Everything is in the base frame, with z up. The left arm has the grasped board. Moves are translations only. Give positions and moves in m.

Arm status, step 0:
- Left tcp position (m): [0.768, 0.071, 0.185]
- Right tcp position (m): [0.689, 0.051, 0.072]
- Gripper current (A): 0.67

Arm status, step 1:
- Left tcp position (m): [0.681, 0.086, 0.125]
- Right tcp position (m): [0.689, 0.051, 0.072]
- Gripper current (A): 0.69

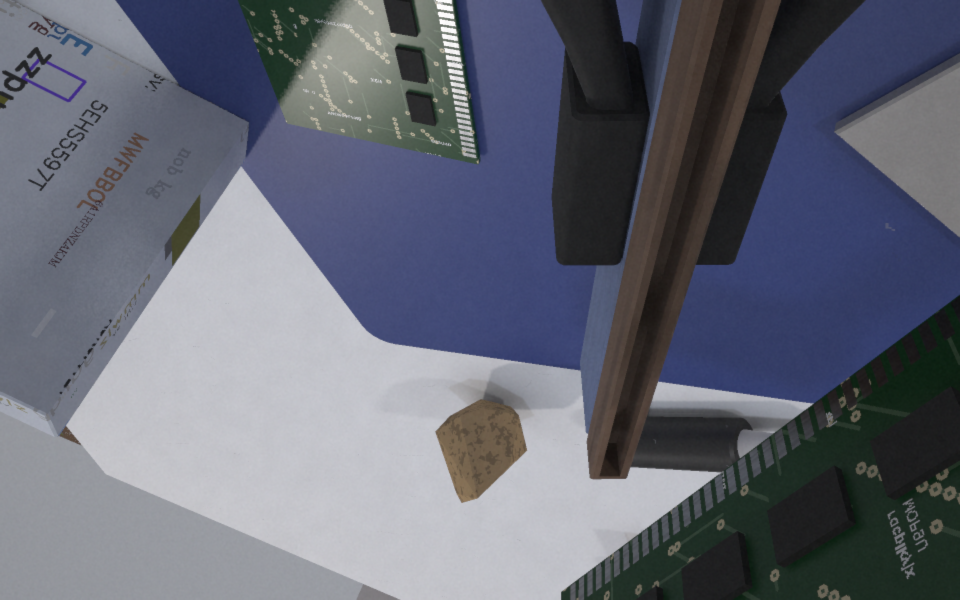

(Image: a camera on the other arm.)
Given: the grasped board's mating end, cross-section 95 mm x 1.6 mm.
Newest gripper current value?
0.69 A
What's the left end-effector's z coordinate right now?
0.125
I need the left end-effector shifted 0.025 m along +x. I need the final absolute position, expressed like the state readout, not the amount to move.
[0.706, 0.086, 0.125]
